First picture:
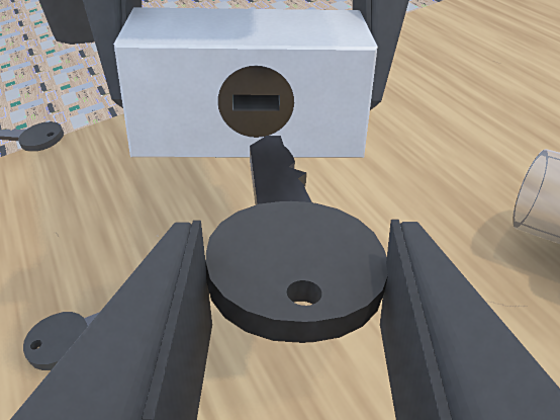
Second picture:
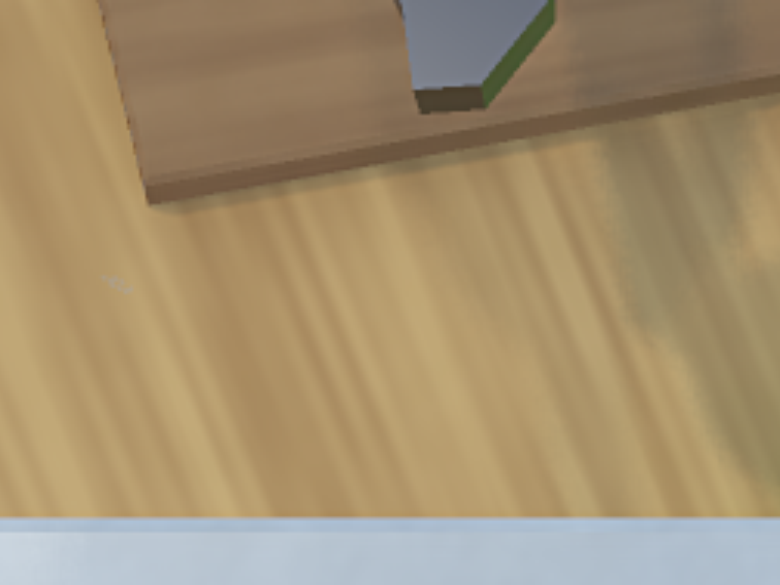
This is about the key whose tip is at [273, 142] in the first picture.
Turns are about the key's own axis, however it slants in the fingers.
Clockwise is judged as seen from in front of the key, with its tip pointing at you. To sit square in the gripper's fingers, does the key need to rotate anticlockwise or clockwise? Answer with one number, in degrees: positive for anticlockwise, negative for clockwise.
-4
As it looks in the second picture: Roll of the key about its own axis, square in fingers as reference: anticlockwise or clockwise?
Anticlockwise
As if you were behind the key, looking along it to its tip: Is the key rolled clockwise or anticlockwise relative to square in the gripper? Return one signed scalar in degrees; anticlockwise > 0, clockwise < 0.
-4
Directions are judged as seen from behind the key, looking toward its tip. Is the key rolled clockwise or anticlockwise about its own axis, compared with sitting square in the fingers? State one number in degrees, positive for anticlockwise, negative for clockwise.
-4
